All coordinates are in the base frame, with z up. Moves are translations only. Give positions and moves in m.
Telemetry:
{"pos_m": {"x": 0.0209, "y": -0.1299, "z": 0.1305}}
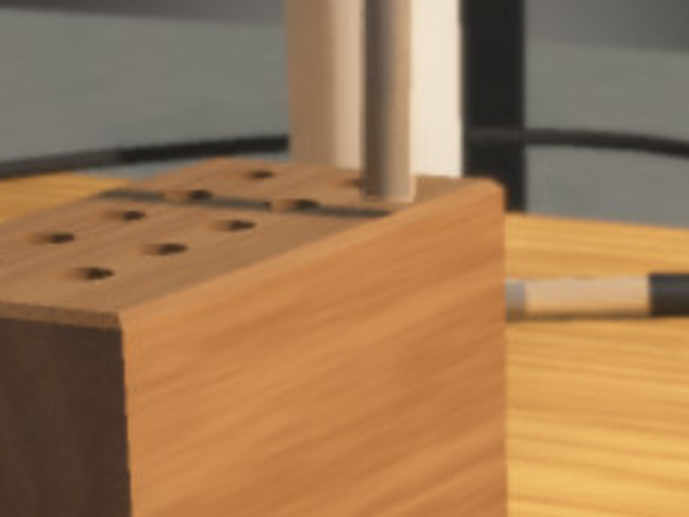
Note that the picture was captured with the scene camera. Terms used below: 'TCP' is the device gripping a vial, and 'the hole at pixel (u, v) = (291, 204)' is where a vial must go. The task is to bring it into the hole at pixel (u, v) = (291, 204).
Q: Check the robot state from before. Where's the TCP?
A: {"x": 0.0209, "y": -0.1299, "z": 0.1305}

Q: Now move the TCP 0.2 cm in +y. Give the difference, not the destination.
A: {"x": 0.0000, "y": 0.0020, "z": 0.0000}
